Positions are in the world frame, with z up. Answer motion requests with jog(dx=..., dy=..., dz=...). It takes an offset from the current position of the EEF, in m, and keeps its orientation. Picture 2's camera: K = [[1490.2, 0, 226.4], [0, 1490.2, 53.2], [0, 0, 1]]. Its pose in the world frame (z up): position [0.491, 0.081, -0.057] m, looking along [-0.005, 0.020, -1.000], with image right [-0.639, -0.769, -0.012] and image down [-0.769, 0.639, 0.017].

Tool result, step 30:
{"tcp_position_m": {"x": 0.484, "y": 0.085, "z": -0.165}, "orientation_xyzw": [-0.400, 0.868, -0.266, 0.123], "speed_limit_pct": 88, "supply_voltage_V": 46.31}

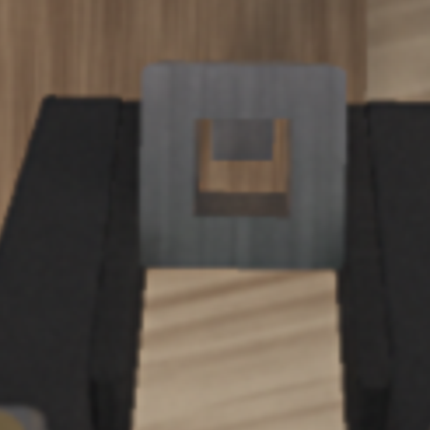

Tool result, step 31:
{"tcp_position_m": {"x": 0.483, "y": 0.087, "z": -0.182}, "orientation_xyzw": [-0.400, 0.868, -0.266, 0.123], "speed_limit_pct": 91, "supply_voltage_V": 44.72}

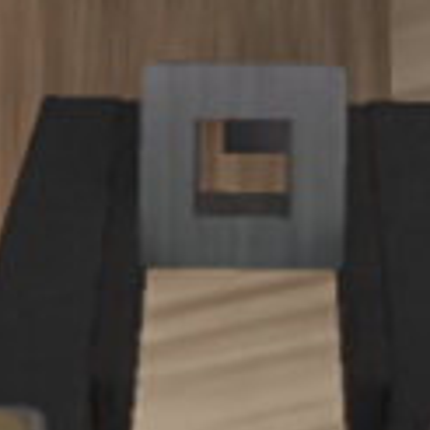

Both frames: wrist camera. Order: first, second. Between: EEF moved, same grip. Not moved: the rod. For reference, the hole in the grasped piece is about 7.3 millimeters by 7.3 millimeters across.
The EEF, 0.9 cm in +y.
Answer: jog(dx=0.000, dy=0.009, dz=0.000)

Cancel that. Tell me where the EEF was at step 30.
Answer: {"x": 0.484, "y": 0.085, "z": -0.165}
